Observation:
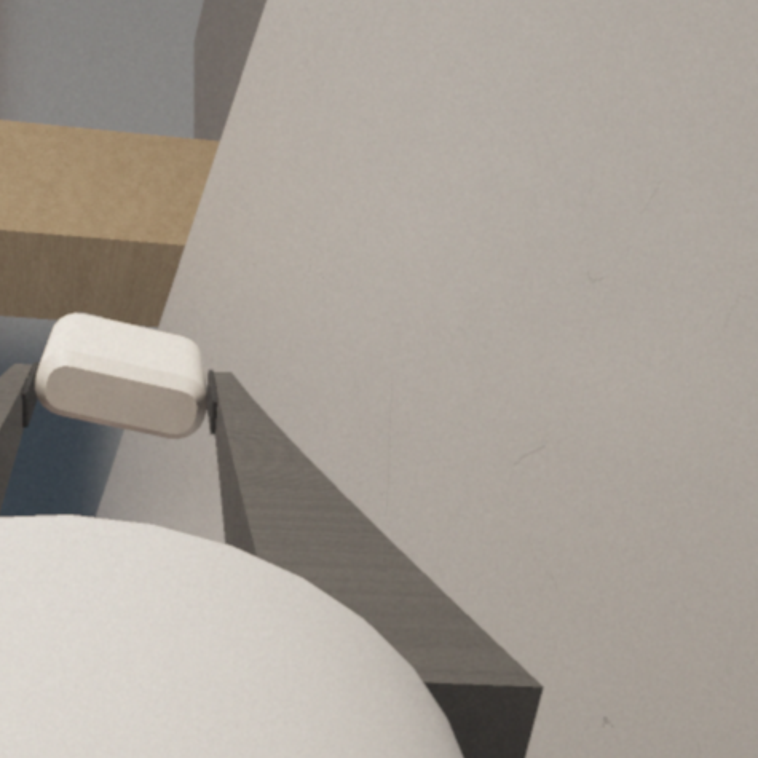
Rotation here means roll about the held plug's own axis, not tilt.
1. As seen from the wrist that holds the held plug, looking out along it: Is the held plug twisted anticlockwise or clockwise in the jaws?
Clockwise
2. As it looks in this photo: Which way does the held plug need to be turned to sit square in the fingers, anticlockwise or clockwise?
Anticlockwise
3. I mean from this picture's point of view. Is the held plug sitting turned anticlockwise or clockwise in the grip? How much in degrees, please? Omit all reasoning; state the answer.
11 deg clockwise
